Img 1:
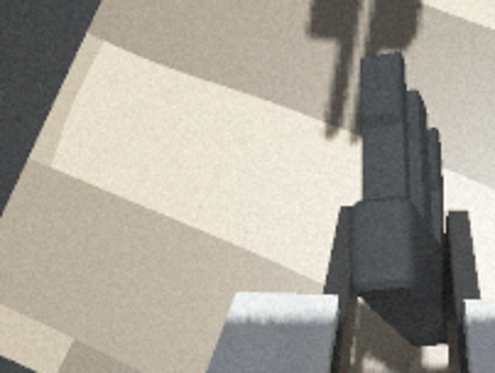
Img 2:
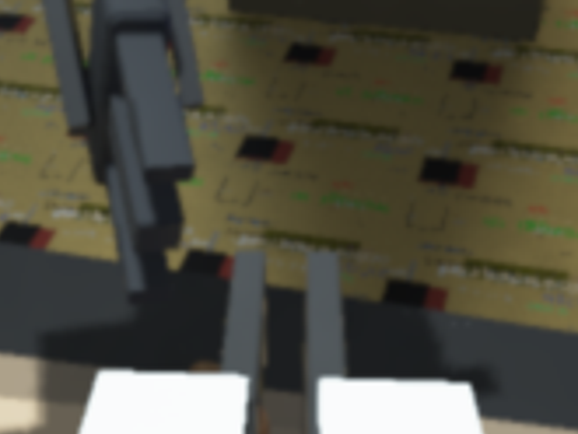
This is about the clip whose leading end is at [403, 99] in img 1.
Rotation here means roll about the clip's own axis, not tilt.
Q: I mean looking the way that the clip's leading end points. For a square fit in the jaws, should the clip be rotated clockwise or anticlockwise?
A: clockwise
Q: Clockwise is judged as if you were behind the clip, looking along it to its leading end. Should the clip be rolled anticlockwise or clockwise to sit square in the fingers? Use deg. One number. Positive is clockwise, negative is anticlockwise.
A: +15
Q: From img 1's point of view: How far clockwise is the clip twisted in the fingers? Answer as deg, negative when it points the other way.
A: -15
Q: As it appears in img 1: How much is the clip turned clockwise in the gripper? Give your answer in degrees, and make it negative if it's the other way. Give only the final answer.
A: -15
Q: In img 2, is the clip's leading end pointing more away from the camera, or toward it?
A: toward
